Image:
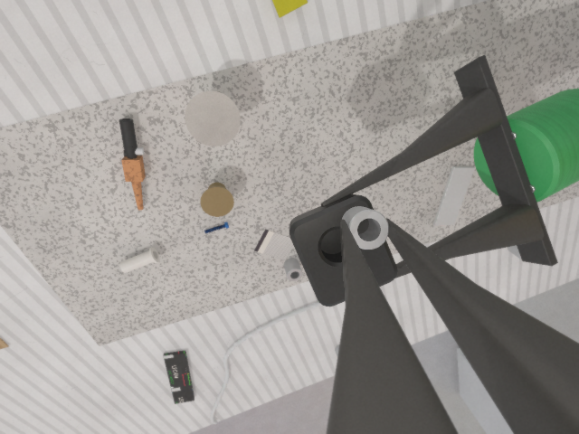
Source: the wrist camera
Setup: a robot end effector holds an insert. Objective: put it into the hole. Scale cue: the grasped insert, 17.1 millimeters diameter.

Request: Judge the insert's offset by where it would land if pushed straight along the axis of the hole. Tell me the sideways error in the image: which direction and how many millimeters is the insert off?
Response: Right, 8.2 mm
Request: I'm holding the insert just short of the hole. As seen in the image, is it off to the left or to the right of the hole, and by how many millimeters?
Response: To the right, 8.2 mm
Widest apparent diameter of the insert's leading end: 36 px
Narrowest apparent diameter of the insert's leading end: 35 px
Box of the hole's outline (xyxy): [321, 229, 355, 263]
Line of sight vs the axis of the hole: 14 degrees
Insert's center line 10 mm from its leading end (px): [363, 226]
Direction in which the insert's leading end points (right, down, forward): [0.00, -0.10, 0.99]
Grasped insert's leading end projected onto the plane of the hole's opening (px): [355, 221]
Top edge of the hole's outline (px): [338, 229]
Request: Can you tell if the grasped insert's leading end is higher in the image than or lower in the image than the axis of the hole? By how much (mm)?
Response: 12.8 mm higher
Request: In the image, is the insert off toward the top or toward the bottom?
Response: Top
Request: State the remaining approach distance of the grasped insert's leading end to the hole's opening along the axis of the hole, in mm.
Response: Can't tell exactly when looking along the axis: about 5 to 22 mm. A look from the side would help.
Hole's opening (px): [338, 246]
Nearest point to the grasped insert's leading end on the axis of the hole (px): [341, 250]
